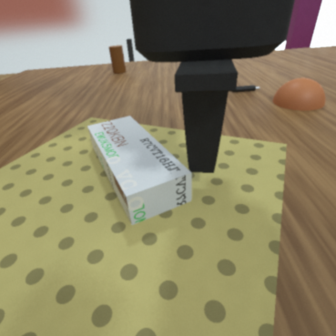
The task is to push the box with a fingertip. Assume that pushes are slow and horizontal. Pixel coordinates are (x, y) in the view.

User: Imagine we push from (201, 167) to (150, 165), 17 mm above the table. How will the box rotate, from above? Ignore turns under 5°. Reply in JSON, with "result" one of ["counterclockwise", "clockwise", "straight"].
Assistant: {"result": "clockwise"}
